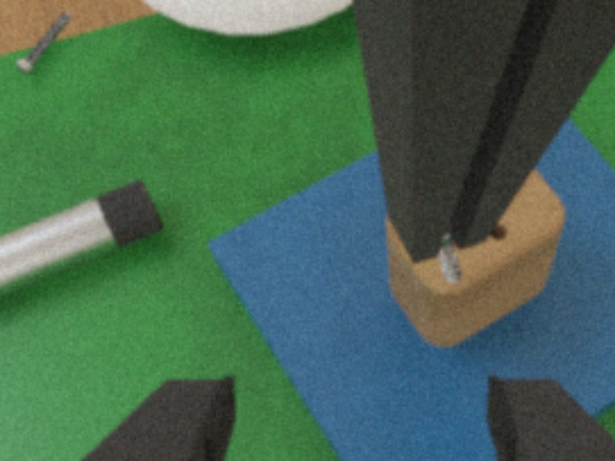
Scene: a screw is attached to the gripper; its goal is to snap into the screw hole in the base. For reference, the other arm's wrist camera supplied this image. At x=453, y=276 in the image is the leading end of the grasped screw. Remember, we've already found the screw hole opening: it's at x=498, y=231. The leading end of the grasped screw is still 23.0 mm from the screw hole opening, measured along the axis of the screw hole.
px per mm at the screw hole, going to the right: 3.7
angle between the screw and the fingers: 21°
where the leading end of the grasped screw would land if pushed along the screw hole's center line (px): x=450, y=313
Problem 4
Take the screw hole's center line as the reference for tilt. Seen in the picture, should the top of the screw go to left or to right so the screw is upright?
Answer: right
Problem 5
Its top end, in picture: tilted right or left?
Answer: left
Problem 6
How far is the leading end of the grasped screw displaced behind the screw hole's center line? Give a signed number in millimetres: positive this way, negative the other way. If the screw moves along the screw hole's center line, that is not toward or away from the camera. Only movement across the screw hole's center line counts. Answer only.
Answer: -26.1
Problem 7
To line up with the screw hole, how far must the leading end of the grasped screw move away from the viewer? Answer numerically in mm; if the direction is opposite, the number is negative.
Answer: 26.1
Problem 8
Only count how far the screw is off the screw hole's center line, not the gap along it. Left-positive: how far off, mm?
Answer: 9.8 mm
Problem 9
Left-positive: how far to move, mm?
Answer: -9.8 mm
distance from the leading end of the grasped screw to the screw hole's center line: 27.9 mm
